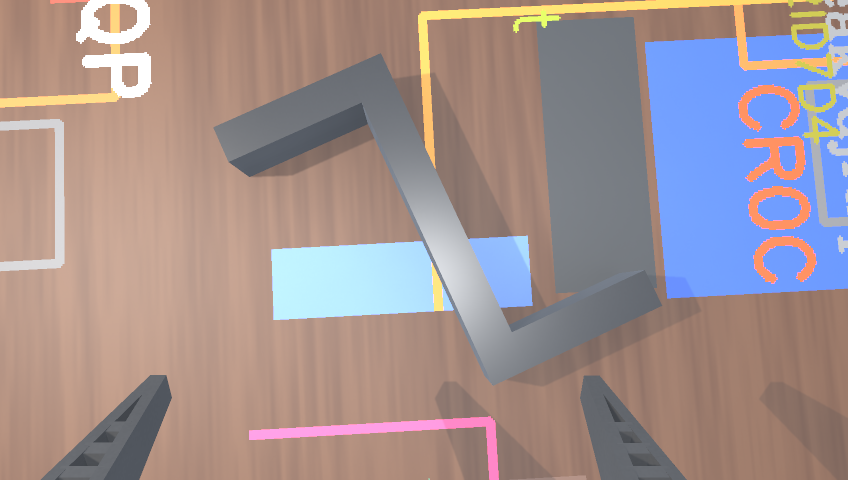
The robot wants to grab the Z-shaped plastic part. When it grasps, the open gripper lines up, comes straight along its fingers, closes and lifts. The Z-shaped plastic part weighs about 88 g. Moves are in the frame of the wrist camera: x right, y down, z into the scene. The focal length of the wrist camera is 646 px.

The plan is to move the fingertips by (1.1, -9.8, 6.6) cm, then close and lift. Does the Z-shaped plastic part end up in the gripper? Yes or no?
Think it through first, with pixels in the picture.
Open fingertips: (278, 57) and (568, 59)
Their height above the table: 4.6 cm
Way in: clear.
Between the pads: nothing. They close 1.8 cm short of it.
Answer: No

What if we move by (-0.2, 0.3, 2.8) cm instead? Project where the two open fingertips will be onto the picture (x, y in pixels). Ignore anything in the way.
(200, 373) and (550, 374)

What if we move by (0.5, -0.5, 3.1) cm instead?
(230, 346) and (574, 346)

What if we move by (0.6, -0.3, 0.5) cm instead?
(201, 370) and (600, 370)
